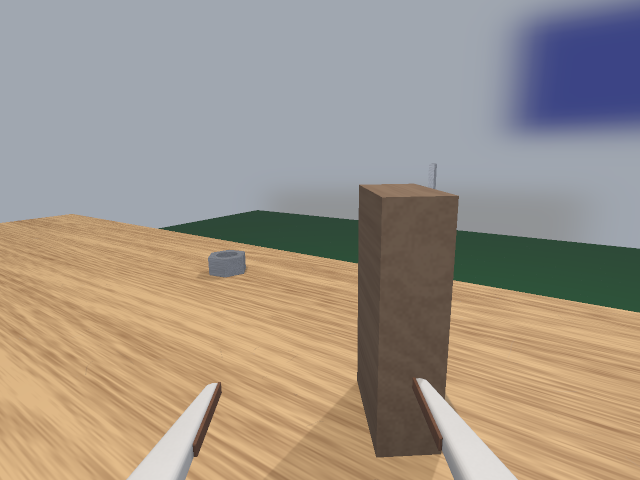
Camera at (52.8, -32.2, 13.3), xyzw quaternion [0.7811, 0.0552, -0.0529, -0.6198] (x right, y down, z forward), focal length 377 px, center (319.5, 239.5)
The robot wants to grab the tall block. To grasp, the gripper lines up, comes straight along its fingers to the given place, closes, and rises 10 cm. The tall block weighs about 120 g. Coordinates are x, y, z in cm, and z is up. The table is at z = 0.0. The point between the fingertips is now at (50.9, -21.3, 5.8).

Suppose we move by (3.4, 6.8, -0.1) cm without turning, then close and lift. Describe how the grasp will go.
It's held firmly, and lifts cleanly.
